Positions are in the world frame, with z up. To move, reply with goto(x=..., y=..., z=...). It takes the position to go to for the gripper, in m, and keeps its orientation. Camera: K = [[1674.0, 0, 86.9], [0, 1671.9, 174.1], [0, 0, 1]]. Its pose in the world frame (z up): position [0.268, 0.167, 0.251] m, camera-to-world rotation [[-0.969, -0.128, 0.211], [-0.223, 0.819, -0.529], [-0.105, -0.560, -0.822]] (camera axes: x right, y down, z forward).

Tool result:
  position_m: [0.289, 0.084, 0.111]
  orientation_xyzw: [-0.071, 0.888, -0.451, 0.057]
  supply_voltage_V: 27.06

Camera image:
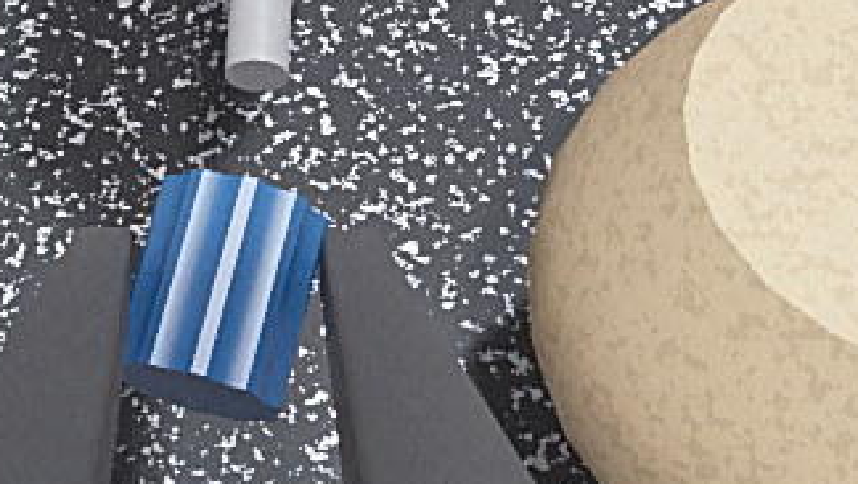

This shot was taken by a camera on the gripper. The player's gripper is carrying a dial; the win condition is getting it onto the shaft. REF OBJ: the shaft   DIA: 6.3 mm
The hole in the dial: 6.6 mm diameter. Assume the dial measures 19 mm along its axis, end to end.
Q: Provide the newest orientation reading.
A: [-0.071, 0.888, -0.451, 0.057]
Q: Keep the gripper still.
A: goto(x=0.289, y=0.084, z=0.111)
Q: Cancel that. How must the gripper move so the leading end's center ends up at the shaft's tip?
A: goto(x=0.290, y=0.072, z=0.116)
